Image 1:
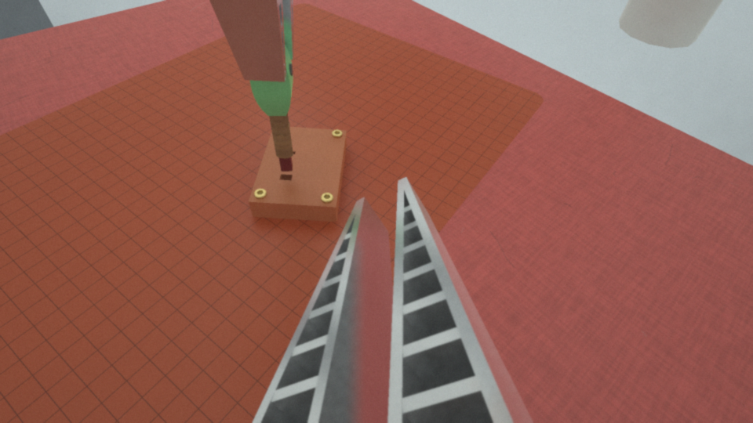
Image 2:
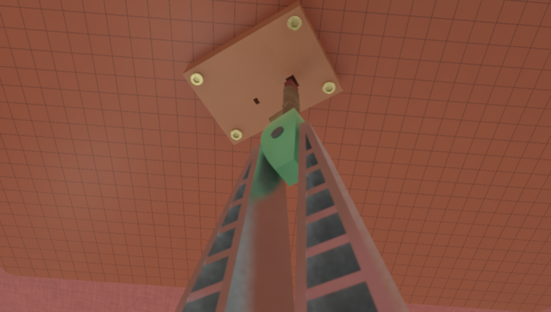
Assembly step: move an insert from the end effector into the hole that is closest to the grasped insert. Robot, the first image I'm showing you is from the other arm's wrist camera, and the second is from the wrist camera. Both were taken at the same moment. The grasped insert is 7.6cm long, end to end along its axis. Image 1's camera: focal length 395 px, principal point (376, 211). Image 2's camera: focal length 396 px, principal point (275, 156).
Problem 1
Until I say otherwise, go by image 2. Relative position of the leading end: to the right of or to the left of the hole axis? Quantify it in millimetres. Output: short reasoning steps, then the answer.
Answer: Leading end at (291, 85), hole at (292, 82)
Gap along the axis ≈ 6.7 mm
Pushed straight in, it lands at (291, 80)
Its miss has a component of 1.2 px to the left
Scale that way ≈ 1.96 px/mm
Offset = 1.2 / 1.96 = 0.6 mm
=> 0.6 mm left
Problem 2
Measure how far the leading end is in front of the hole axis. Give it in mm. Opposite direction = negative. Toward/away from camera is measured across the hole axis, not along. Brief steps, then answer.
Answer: Image 2: leading end at (291, 85), hole at (292, 82)
Image 1: leading end at (287, 169), hole at (286, 177)
Let g be the gap along the axis, d the offset away from image 2's camera, and s the offset to the right in image 2
s ≈ -0.6 mm
In image 2 it looks 1.3 mm out along the axis: 0.37 g + 0.93 d = 1.3
In image 1 it looks 4.5 mm out along the axis: 0.72 g + 0.49 d - 0.49 s = 4.5
Solving: g = 6.7 mm, d = -1.3 mm
=> 1.3
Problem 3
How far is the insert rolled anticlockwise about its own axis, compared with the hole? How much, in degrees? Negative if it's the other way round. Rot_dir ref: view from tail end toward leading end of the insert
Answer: 6
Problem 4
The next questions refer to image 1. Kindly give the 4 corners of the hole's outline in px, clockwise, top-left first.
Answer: (280, 174), (292, 174), (291, 180), (279, 179)
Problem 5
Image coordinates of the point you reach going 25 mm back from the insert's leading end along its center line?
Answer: (281, 134)
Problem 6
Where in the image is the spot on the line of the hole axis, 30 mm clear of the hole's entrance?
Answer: (279, 136)
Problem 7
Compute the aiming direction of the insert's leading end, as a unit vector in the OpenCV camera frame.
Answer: [-0.06, 0.65, 0.76]
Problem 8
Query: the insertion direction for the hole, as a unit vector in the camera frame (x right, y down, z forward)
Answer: [-0.05, 0.65, 0.76]
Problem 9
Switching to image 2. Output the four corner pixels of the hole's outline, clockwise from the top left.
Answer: (285, 78), (293, 74), (299, 85), (291, 89)
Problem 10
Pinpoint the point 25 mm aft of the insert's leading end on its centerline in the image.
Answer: (291, 106)
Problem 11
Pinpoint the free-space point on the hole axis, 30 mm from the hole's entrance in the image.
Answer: (292, 107)
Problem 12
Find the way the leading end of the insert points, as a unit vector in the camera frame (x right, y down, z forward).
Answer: [0.03, -0.53, 0.85]
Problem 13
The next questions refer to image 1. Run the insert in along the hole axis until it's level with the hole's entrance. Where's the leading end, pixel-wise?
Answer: (288, 177)
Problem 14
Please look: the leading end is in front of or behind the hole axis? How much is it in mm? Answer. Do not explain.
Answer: 0.4 mm in front
